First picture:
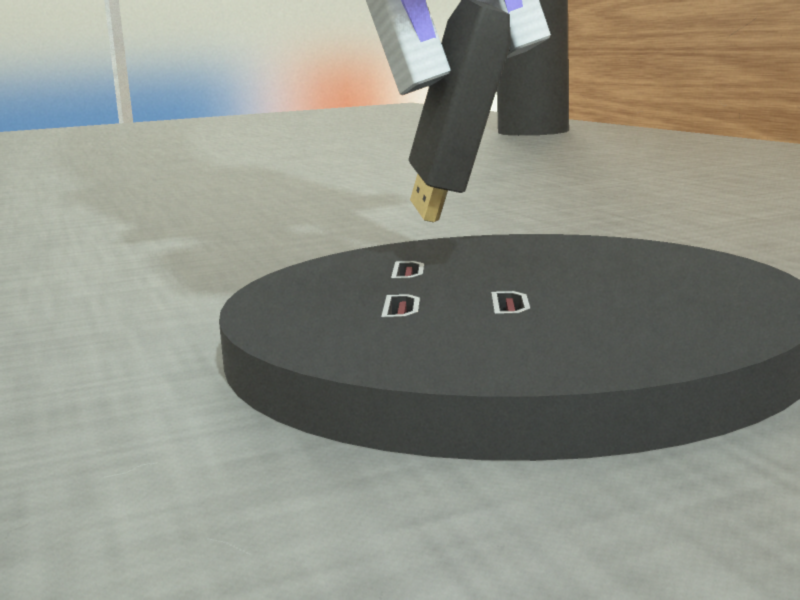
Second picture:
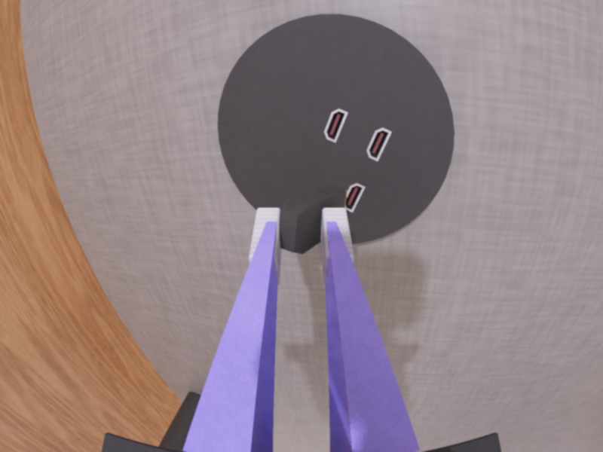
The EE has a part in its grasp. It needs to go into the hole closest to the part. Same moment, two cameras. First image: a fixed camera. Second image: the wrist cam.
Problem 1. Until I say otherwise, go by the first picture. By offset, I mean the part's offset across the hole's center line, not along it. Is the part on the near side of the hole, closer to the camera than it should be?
Yes
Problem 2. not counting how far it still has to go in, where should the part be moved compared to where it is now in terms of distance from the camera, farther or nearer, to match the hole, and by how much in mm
farther, 1.5 mm
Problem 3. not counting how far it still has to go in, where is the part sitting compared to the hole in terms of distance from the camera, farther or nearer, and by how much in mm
nearer, 1.5 mm
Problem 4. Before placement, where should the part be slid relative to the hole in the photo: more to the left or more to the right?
It should be slid more to the left.
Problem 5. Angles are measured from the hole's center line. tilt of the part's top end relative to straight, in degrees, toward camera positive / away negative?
+7°
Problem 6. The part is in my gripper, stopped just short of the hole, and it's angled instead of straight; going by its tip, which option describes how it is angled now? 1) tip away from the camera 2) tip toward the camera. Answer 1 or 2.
1
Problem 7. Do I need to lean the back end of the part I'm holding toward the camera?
No.
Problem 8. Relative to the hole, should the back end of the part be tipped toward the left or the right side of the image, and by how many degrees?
Toward the left side, 18 degrees
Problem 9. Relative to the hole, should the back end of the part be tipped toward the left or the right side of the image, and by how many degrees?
Toward the left side, 18 degrees
